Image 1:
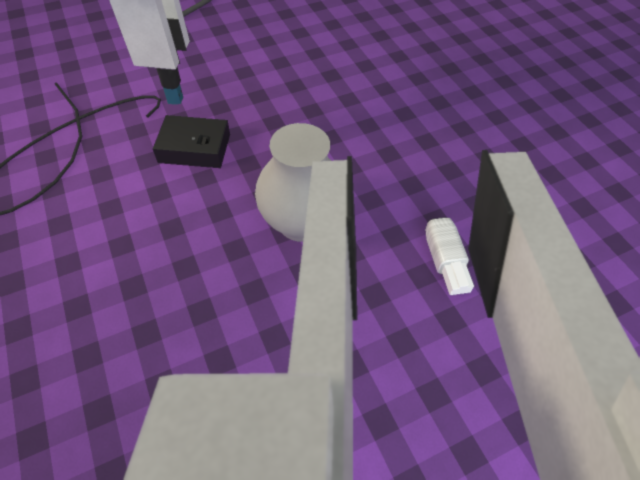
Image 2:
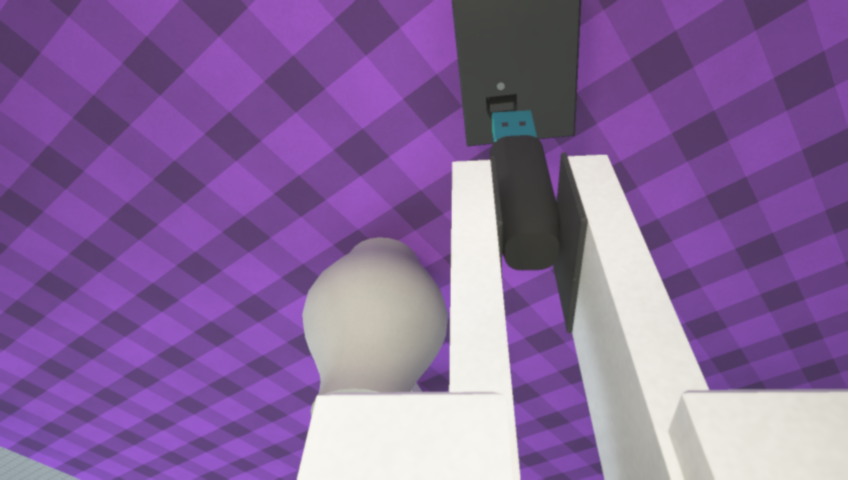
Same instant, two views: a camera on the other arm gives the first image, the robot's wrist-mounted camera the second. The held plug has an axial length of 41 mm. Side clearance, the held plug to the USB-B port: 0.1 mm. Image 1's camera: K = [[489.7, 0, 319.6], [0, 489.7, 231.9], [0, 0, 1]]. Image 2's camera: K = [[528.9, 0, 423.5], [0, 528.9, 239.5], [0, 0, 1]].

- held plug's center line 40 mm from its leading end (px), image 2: [531, 249]
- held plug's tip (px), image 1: [176, 100]
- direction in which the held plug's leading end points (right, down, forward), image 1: [-0.02, 0.56, 0.82]

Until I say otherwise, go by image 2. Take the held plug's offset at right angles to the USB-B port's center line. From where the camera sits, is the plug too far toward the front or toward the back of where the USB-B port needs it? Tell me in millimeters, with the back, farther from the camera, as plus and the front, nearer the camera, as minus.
-11 mm

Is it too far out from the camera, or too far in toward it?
Too far in toward the camera, 11 mm.
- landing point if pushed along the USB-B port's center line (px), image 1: [186, 137]
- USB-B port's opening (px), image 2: [502, 108]
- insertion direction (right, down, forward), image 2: [0.04, -0.65, 0.76]
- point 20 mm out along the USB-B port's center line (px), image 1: [197, 115]
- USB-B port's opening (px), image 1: [203, 139]
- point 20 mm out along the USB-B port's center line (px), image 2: [507, 146]
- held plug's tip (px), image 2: [511, 126]
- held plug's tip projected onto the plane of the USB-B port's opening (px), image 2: [501, 69]
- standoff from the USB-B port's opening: 30 mm

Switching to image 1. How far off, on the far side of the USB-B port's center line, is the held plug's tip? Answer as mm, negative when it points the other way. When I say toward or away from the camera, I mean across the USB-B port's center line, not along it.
5

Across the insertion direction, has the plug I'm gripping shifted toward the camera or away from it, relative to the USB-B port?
It has shifted away from the camera.
